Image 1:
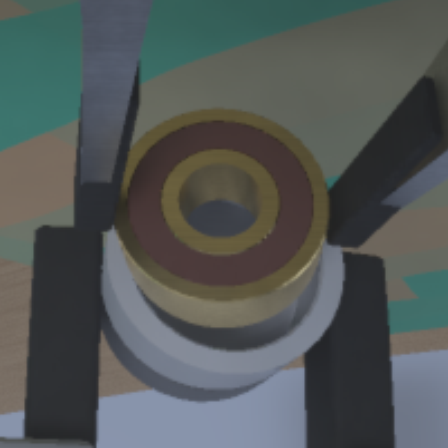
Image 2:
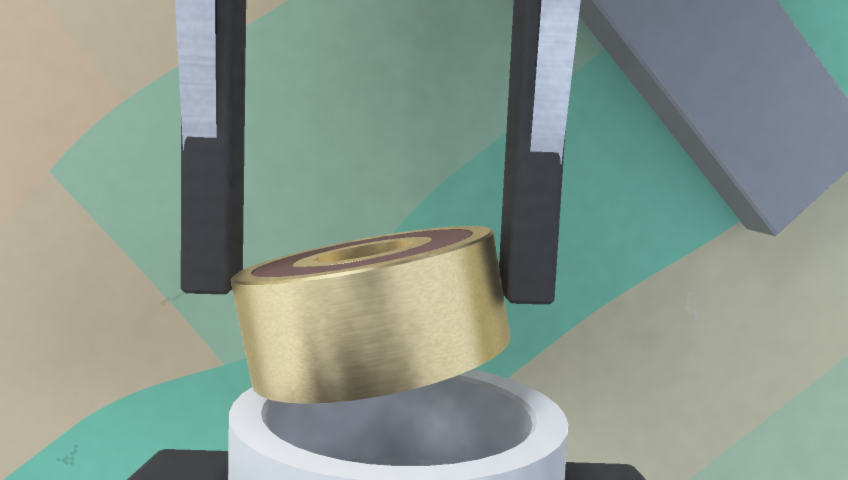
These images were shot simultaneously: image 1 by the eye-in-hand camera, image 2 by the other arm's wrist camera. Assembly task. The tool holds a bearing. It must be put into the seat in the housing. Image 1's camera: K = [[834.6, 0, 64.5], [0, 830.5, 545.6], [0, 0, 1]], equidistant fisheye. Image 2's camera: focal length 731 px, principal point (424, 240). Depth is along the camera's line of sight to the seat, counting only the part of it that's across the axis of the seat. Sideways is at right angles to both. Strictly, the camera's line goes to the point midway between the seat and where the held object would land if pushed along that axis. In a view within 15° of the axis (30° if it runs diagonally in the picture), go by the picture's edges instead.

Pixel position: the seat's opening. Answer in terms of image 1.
(228, 256)
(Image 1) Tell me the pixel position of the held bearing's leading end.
(221, 233)
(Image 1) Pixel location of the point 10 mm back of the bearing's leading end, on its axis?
(220, 209)
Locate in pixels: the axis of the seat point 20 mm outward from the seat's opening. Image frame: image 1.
(256, 213)
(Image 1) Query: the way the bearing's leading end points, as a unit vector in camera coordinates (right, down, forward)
[0.19, 0.01, 0.98]
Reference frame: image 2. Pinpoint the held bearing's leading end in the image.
(382, 355)
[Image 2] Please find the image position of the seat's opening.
(400, 408)
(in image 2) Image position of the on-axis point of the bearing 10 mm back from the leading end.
(368, 279)
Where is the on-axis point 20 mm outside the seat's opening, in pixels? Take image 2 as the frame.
(406, 253)
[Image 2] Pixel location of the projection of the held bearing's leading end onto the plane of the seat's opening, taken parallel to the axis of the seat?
(380, 403)
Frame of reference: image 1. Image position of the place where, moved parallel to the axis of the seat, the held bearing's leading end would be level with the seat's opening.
(214, 246)
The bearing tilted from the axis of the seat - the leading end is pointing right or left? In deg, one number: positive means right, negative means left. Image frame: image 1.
11
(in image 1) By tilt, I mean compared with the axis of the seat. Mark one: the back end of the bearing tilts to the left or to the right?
left
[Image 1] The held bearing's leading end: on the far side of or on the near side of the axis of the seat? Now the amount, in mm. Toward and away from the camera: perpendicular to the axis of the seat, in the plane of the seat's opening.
0 mm
